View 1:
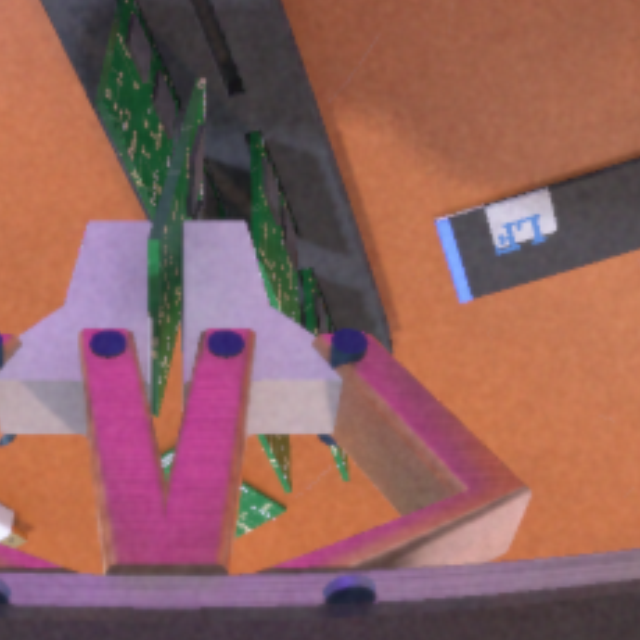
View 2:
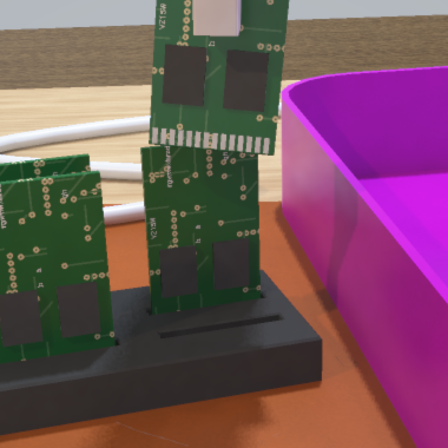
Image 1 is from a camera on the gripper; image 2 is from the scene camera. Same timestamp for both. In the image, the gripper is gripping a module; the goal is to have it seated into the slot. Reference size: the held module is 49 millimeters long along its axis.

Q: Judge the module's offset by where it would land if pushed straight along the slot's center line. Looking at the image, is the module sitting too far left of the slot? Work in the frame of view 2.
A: Yes

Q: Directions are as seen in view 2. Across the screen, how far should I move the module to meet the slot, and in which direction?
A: 1 mm to the right

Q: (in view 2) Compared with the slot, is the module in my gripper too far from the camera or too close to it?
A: It's too far from the camera.

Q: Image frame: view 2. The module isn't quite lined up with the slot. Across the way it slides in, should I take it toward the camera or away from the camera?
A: toward

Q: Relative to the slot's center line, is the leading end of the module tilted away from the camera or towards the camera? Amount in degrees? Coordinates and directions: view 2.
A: Towards, 5 degrees

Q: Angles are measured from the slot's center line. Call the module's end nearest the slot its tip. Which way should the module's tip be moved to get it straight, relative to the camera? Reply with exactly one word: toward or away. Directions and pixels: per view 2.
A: away

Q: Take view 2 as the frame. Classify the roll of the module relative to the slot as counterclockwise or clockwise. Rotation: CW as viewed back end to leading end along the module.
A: Clockwise
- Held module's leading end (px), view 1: (199, 156)
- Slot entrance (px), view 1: (212, 32)
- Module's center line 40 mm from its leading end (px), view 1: (164, 293)
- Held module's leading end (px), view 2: (211, 149)
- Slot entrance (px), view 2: (221, 325)
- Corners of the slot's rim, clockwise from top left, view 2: (158, 331), (278, 313), (283, 319), (162, 337)
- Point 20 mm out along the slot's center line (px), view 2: (218, 251)
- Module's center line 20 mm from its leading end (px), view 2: (218, 61)
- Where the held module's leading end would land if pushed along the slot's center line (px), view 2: (217, 322)
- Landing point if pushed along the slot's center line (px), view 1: (205, 37)

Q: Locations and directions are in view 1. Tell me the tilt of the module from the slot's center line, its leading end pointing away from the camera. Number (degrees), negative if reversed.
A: +6

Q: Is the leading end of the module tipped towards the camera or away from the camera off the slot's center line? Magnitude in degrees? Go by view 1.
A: Away, 6 degrees
